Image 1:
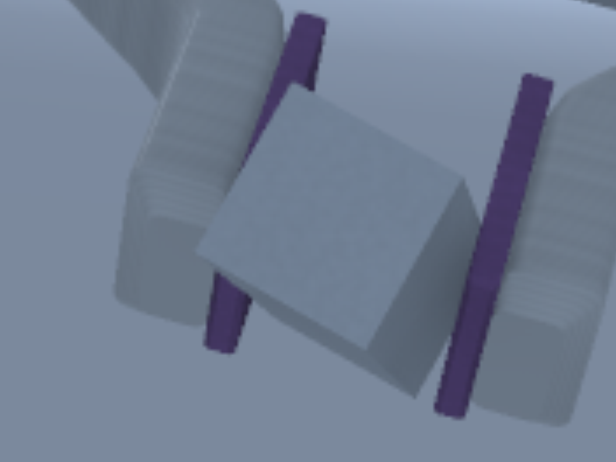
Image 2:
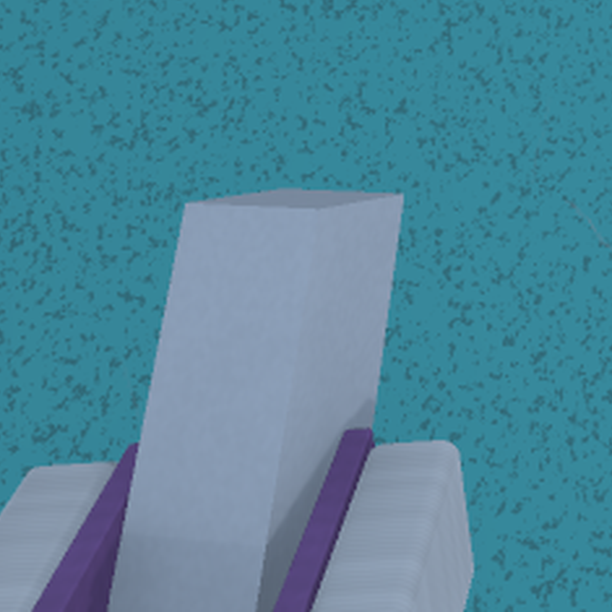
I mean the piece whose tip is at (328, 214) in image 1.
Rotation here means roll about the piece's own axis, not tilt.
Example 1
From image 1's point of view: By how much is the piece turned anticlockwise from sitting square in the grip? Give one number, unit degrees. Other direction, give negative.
-14
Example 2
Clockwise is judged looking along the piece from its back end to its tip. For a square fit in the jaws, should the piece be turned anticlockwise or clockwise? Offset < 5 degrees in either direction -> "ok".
clockwise
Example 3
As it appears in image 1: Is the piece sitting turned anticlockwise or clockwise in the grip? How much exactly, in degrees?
14 degrees clockwise
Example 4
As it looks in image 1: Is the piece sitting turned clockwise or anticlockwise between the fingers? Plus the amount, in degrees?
14 degrees clockwise
